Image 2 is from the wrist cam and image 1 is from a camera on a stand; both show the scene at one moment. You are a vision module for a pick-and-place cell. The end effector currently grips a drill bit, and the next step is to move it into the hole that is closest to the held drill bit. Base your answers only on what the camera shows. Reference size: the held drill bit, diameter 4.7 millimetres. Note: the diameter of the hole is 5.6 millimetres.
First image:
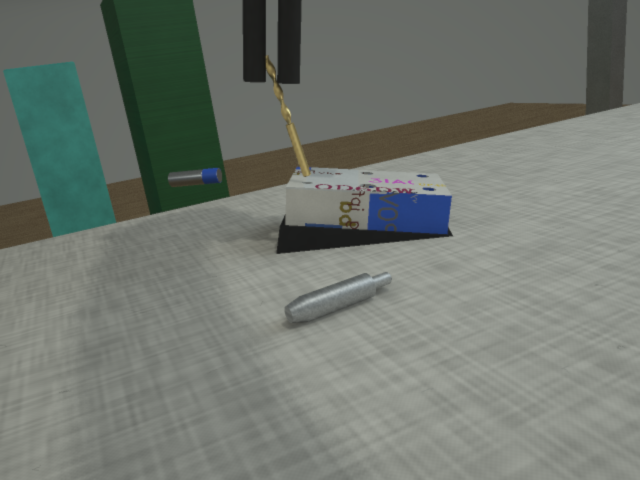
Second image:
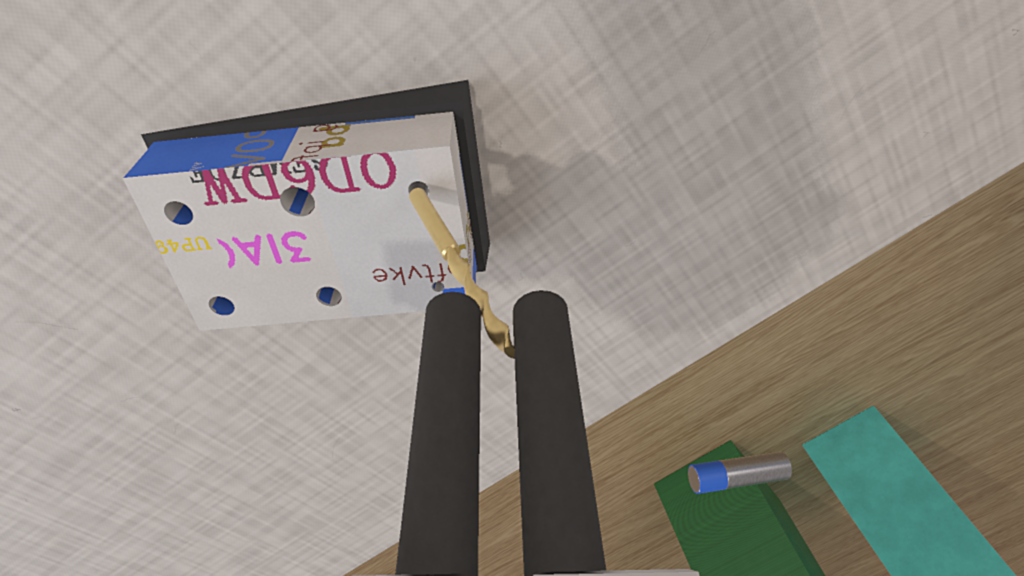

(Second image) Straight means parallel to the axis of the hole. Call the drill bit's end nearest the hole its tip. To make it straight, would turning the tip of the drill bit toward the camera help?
Yes

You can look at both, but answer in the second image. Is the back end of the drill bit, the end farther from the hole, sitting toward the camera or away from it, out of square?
Toward the camera

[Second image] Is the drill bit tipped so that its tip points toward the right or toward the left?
Its tip points toward the left.

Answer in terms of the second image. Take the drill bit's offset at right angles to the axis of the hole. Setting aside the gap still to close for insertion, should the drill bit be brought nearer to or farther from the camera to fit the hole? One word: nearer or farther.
farther

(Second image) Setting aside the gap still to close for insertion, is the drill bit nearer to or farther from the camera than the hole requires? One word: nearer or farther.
nearer

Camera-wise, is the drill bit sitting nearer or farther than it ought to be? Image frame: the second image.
nearer
